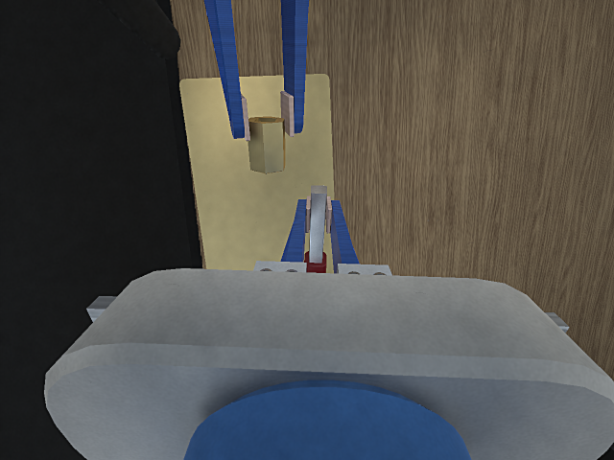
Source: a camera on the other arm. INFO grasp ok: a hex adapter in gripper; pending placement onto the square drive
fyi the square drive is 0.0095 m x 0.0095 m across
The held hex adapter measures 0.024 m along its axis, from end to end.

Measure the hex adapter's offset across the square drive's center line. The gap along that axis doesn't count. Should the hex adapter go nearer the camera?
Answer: No

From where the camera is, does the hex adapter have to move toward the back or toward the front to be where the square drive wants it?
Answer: back

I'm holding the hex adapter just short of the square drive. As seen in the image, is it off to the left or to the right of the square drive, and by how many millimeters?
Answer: To the left, 28.2 mm

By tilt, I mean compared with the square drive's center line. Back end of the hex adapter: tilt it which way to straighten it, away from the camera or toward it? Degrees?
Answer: Toward the camera, 6°
